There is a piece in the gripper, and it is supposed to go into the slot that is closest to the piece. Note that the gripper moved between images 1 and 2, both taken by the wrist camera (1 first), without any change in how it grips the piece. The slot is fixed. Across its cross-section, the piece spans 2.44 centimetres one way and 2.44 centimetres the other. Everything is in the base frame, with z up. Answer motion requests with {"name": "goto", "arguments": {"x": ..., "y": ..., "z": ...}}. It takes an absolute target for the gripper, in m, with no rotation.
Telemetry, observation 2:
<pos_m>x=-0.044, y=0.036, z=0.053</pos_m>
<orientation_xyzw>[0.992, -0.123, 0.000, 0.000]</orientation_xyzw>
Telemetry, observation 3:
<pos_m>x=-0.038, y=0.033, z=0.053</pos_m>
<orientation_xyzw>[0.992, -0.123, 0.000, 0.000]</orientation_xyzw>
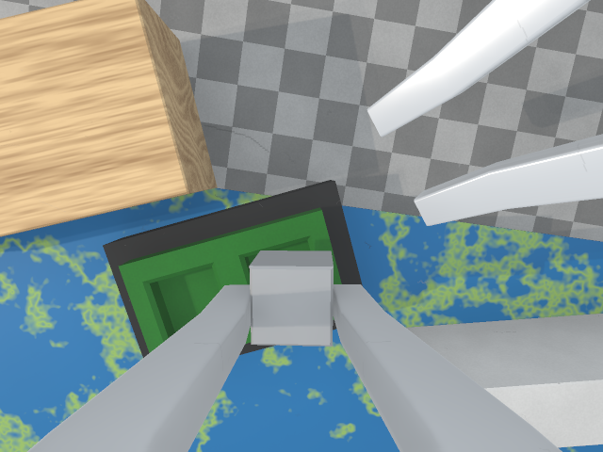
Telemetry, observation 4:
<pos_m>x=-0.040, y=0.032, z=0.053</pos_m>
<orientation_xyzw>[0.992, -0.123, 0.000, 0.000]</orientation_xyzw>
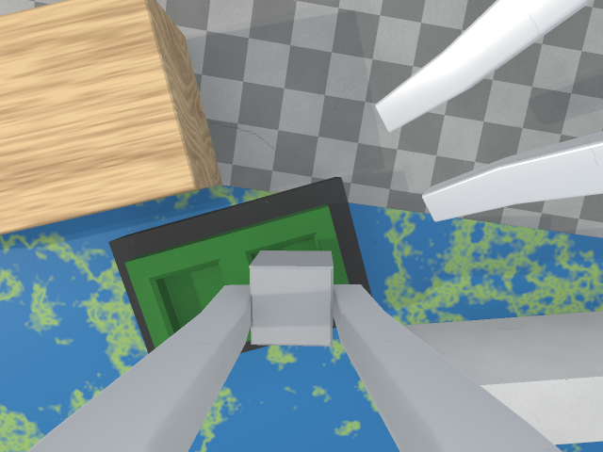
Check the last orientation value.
[0.992, -0.123, 0.000, 0.000]

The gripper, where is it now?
x=-0.040, y=0.032, z=0.053
